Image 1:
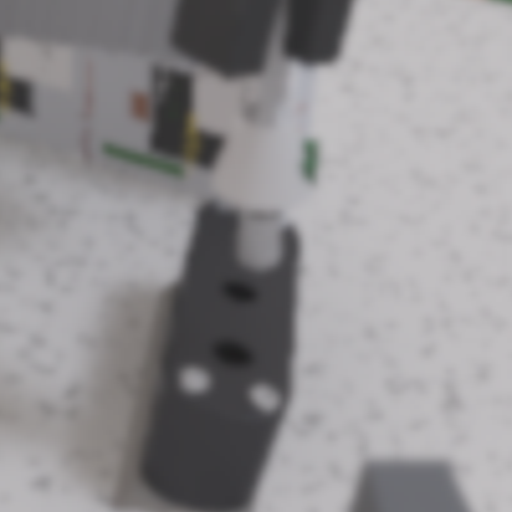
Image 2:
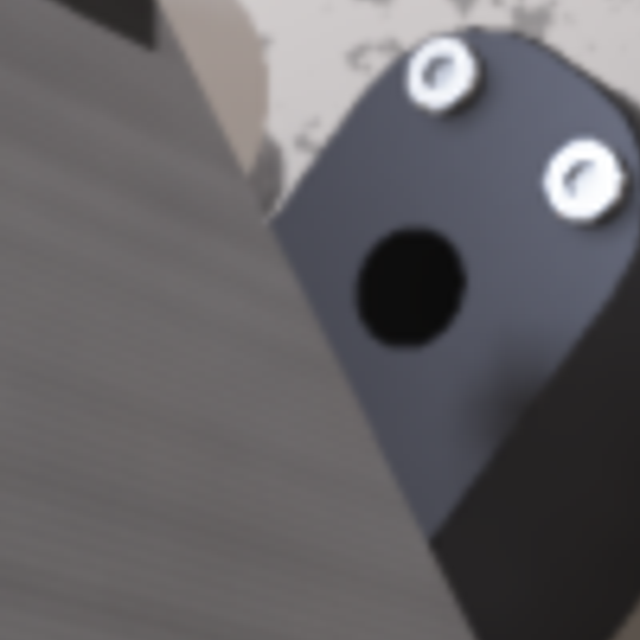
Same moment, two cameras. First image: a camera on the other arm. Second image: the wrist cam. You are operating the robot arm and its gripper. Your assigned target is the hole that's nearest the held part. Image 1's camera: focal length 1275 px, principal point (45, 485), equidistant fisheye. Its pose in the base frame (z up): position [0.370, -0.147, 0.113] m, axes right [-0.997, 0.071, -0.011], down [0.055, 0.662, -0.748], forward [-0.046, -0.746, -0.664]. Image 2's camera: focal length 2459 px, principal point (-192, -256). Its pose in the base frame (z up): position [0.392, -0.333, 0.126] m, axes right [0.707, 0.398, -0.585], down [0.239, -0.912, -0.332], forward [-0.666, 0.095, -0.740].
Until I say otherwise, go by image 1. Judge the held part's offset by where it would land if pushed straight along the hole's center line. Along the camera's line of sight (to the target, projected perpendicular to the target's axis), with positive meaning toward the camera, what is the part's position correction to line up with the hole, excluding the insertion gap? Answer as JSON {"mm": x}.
{"mm": -1.1}

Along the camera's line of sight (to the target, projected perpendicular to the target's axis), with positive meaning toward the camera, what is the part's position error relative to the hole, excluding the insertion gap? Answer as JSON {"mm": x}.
{"mm": 1.1}

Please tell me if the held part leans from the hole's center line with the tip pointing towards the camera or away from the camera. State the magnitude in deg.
away, 6°

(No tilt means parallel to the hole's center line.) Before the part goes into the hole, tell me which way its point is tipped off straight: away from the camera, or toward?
Away

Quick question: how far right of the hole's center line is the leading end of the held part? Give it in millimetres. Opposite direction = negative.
-0.8

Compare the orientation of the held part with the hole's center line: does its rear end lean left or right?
left
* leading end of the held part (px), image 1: (257, 257)
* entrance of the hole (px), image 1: (232, 353)
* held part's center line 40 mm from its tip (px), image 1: (271, 51)
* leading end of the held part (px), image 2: (230, 178)
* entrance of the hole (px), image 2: (409, 287)
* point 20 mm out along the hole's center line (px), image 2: (230, 195)
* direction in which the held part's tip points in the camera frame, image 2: [0.53, 0.39, 0.76]
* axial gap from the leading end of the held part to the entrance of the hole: 22.1 mm
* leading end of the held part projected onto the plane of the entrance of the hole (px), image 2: (429, 282)
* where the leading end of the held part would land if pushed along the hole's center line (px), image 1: (227, 355)
